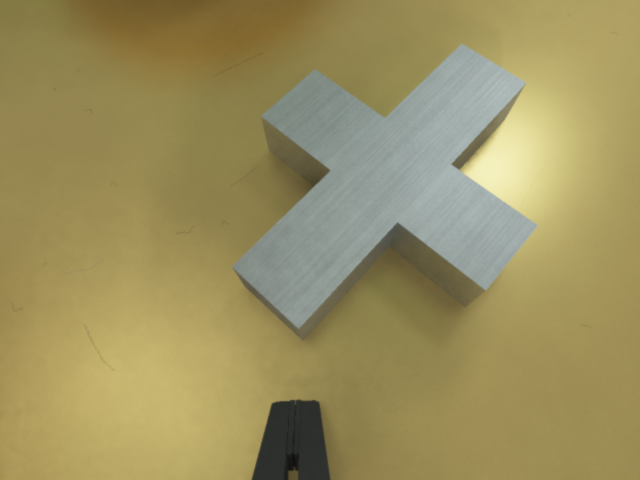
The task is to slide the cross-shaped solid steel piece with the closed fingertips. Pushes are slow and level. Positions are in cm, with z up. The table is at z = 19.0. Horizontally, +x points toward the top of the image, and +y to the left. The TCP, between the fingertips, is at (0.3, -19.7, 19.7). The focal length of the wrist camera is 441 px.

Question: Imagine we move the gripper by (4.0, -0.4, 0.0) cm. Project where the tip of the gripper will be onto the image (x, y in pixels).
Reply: (309, 275)

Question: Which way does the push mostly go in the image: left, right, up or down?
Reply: up

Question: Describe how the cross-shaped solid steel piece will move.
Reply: It slides, and turns clockwise by about 10° (seen from above).
